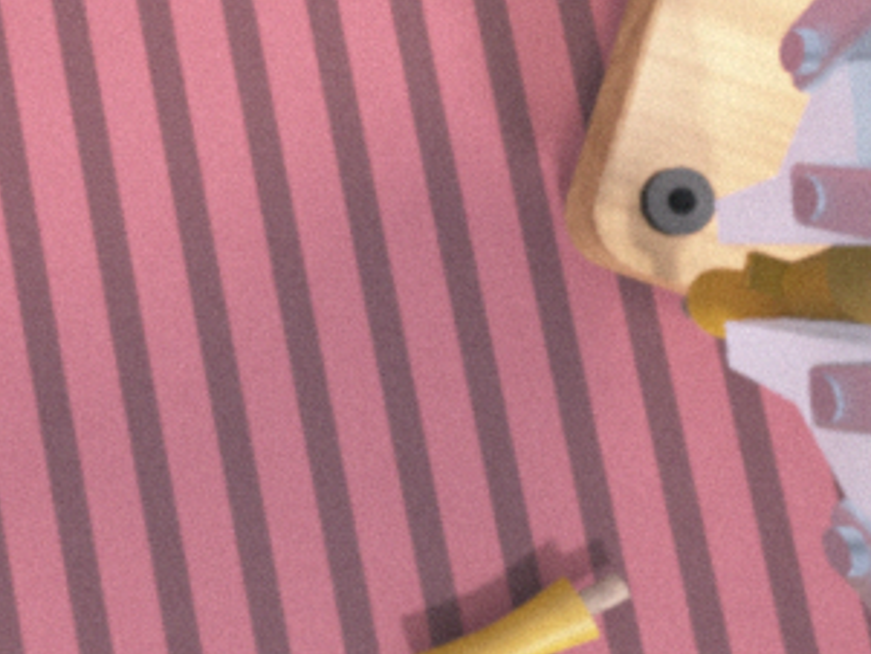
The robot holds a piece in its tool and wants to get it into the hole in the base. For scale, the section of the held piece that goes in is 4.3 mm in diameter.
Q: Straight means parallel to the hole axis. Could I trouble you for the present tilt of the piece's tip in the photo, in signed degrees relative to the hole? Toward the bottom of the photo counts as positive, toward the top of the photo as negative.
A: +9°

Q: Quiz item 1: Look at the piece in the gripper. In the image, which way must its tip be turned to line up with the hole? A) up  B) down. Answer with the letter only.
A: A

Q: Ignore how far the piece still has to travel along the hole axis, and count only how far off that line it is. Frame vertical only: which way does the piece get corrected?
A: Toward the top
